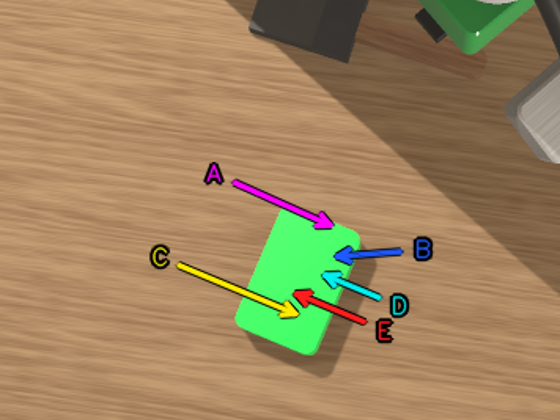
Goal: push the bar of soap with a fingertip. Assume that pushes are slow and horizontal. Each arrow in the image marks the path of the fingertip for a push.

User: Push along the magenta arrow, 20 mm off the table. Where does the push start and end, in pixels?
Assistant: From (234, 182) to (330, 225)

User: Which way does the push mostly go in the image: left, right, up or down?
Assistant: right

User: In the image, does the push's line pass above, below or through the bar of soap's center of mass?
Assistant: Above it

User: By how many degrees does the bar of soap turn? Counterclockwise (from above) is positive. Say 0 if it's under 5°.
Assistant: -29
